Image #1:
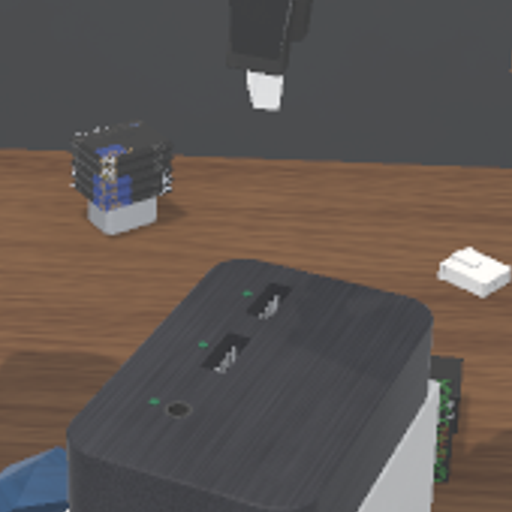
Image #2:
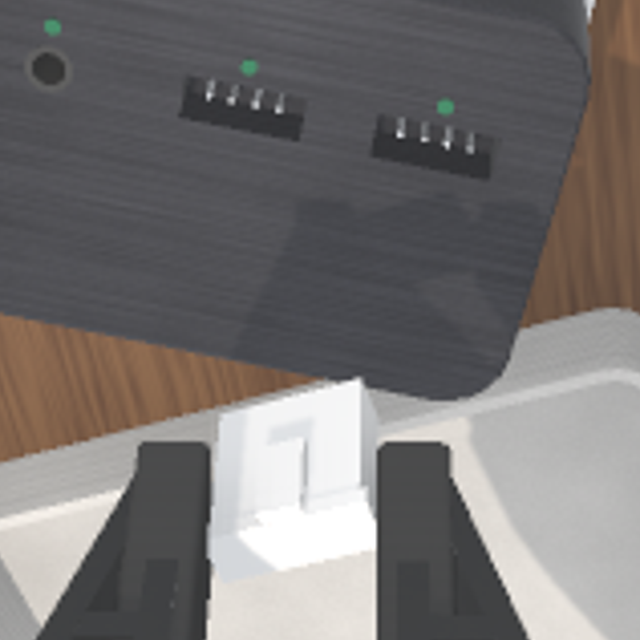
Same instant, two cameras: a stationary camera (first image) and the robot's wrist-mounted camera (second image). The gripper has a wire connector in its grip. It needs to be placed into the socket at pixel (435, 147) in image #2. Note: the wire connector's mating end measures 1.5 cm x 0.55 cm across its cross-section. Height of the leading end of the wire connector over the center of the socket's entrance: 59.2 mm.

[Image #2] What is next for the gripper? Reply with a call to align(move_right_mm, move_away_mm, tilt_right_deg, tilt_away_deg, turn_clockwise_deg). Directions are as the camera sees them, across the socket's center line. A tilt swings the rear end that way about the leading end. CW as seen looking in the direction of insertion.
align(11.5, -0.8, -4, -5, 30)
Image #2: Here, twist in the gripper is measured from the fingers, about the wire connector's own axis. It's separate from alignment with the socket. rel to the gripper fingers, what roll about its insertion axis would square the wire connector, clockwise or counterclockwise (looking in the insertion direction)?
clockwise
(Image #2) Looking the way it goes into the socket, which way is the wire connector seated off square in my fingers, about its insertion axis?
Counterclockwise
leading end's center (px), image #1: (262, 95)
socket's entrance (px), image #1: (269, 300)
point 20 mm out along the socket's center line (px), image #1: (271, 227)
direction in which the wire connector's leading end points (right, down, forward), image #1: [-0.11, 0.91, 0.40]
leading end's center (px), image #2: (299, 414)
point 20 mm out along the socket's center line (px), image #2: (428, 227)
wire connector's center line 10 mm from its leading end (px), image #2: (295, 481)
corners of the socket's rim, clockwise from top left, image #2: (379, 113), (501, 138), (490, 181), (369, 156)
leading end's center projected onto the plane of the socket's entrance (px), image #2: (343, 143)
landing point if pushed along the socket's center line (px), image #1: (257, 325)
